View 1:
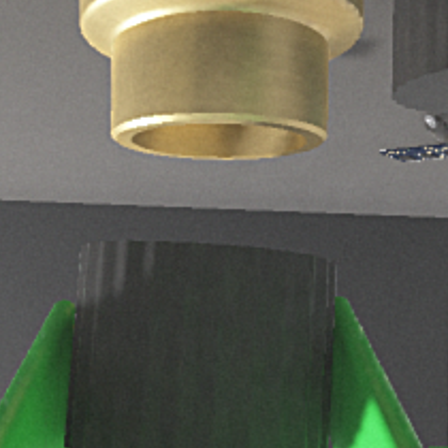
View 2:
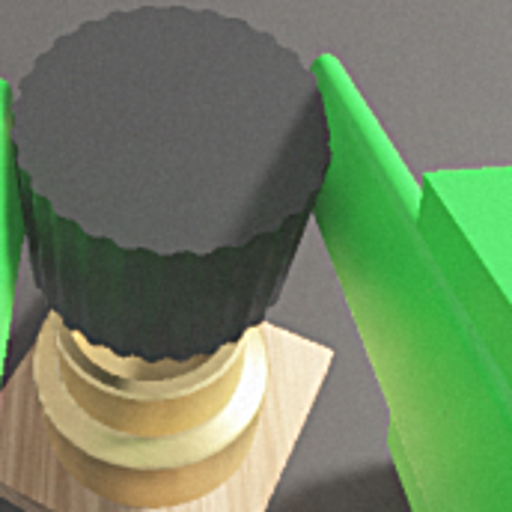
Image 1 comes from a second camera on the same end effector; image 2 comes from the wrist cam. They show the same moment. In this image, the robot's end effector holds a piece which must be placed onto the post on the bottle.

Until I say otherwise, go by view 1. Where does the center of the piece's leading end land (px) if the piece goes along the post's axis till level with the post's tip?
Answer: (210, 142)
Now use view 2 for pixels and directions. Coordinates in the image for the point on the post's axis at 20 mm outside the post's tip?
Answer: (149, 242)
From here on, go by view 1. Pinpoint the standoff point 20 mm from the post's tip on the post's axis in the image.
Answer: (216, 261)
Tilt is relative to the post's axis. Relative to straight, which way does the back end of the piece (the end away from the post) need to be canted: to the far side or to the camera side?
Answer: Far side
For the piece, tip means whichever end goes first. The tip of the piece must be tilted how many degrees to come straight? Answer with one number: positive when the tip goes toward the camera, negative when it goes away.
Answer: +5°
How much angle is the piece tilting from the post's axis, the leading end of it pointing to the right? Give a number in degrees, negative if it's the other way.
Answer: 3
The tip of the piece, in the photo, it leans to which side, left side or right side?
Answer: right
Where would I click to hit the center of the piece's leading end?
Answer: (208, 257)
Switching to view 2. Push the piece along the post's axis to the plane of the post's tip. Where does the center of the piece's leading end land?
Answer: (157, 307)
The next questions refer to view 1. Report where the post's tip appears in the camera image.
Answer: (218, 142)
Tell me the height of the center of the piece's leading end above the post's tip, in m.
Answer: 0.0194 m
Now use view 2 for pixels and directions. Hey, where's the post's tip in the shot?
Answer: (149, 308)
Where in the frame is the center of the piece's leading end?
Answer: (158, 243)
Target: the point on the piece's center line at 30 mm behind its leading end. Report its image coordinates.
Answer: (171, 123)
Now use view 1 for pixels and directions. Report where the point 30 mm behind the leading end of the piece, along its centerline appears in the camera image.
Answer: (196, 438)
